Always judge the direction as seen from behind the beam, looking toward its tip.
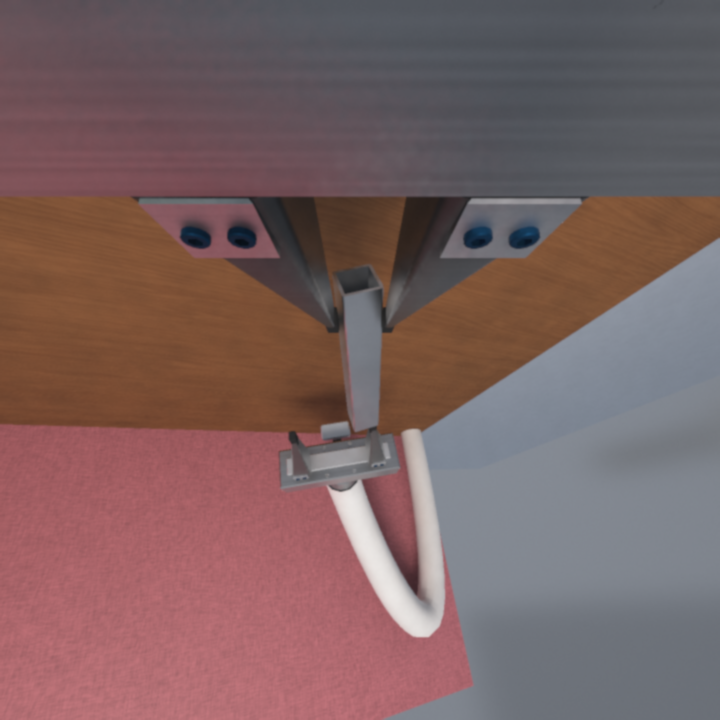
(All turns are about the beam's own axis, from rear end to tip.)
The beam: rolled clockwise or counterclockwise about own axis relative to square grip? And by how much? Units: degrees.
counterclockwise, 17 deg

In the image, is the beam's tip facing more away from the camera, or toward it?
away
